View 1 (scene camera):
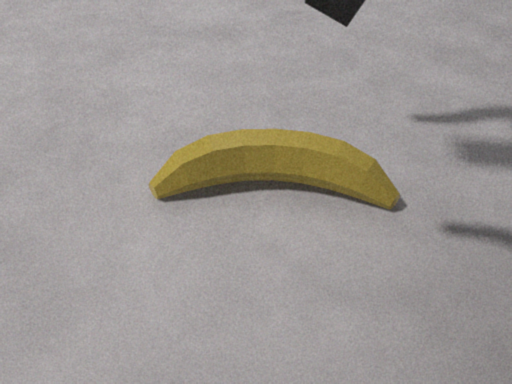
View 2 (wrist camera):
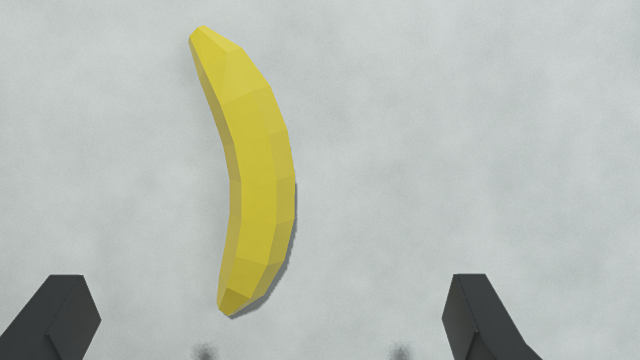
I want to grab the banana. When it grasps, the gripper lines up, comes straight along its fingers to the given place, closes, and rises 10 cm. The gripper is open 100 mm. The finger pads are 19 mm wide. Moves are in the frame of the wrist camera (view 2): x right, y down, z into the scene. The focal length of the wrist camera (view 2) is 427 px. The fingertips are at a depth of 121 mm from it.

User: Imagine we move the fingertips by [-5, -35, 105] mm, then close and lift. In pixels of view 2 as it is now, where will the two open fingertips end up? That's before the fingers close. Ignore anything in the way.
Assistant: [190, 176] and [379, 176]

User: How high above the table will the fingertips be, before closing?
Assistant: 12 mm

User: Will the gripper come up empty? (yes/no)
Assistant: no
